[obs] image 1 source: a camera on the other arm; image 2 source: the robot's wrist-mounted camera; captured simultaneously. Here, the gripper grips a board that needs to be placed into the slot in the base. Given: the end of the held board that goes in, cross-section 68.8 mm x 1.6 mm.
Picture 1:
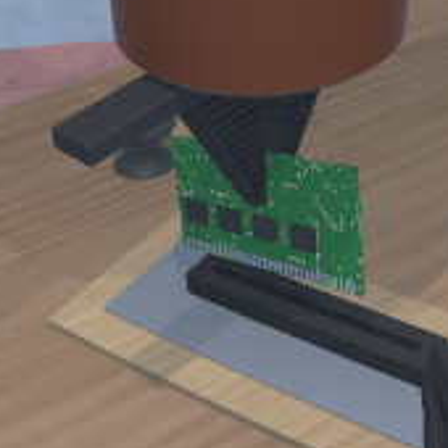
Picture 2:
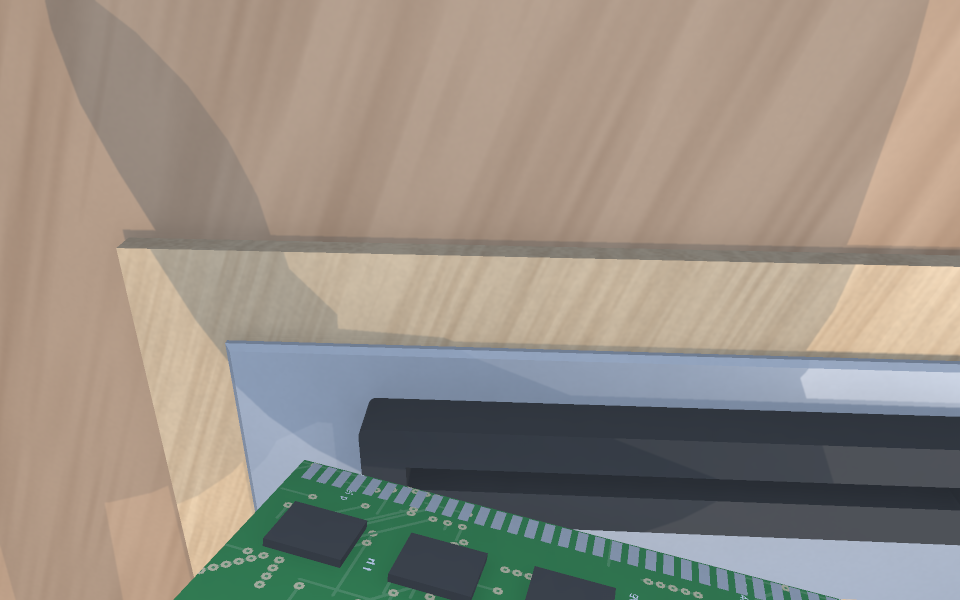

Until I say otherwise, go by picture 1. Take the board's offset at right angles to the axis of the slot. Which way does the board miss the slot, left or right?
left
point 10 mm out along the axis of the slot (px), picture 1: x=311, y=279
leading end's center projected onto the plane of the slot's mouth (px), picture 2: x=566, y=487
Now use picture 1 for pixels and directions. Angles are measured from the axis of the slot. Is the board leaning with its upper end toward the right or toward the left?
Its upper end is leaning toward the left.
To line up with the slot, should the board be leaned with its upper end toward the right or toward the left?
Its upper end should be leaned toward the right.
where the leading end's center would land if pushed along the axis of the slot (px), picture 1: x=269, y=290
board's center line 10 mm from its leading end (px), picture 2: x=557, y=586
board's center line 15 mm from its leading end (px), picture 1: x=263, y=222
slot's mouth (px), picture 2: x=681, y=488
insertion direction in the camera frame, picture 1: [0.00, 0.82, 0.58]
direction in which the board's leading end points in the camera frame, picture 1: [0.07, 0.93, 0.36]
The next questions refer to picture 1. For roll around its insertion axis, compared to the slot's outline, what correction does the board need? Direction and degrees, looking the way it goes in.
Counterclockwise 6.5°
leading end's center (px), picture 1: x=268, y=269
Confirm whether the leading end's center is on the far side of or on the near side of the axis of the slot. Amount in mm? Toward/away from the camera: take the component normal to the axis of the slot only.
far side, 7.7 mm
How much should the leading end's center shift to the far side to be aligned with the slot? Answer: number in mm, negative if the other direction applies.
-7.7
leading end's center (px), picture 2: x=569, y=533
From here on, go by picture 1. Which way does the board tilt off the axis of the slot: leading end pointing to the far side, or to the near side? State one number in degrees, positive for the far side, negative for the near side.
-14.1
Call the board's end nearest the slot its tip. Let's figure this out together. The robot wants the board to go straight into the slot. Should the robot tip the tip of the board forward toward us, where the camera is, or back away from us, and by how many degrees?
Back away from us, 14.1 degrees.
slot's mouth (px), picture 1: x=311, y=306
